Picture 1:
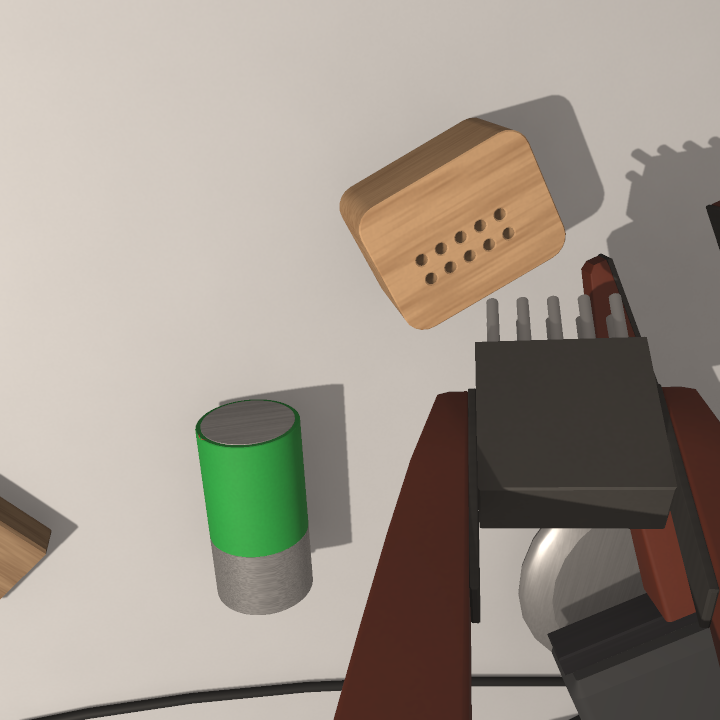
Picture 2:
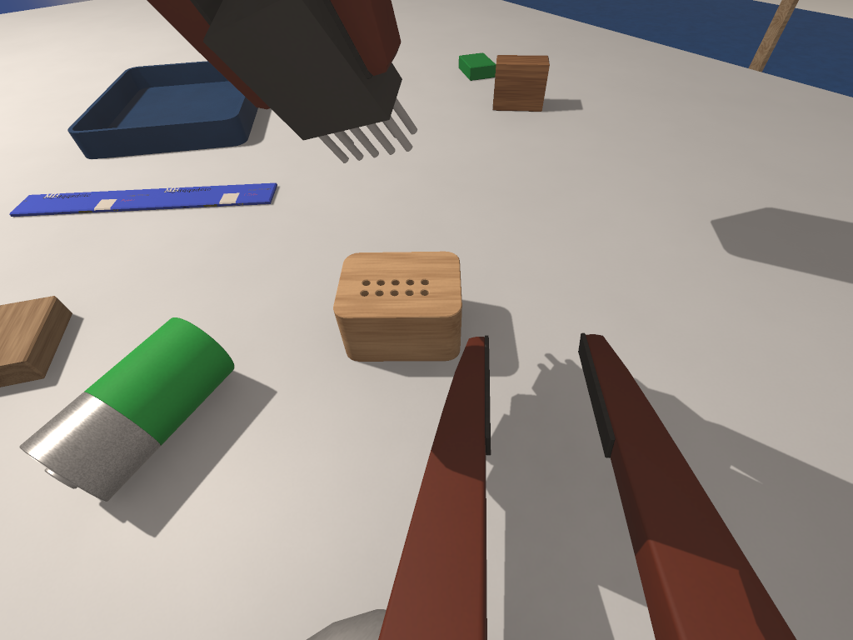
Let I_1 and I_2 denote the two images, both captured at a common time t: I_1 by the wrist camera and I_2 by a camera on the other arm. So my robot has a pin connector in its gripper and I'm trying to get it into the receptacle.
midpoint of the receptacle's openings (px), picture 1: [465, 246]
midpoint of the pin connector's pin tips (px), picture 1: [552, 310]
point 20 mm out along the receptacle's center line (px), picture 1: [497, 271]
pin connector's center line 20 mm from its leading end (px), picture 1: [561, 402]
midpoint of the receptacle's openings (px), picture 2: [395, 287]
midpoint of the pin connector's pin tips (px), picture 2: [378, 146]
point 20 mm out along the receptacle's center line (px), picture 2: [389, 240]
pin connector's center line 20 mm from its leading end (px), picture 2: [326, 82]
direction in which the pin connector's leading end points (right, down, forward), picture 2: [0.47, 0.35, 0.81]
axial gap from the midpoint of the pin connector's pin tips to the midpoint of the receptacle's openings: 48.4 mm
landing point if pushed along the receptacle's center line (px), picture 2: [395, 283]
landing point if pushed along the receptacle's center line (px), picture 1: [462, 240]
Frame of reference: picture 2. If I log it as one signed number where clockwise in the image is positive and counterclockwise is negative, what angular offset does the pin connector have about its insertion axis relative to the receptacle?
18.8°
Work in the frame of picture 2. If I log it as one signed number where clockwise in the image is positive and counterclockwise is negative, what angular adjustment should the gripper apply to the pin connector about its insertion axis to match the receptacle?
-18.8°
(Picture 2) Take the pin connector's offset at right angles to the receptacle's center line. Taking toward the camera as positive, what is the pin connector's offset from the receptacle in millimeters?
-1.7 mm
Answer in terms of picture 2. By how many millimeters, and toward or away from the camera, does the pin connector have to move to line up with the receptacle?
1.7 mm toward the camera.
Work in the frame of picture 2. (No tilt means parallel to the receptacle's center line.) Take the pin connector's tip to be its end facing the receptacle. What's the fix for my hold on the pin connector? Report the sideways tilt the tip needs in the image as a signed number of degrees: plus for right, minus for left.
-28.3°
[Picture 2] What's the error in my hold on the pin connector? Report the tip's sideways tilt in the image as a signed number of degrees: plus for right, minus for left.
28.3°
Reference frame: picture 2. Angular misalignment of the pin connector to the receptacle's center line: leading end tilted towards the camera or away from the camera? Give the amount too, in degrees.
13.6° away
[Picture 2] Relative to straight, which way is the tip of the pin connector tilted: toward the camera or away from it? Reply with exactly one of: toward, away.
away
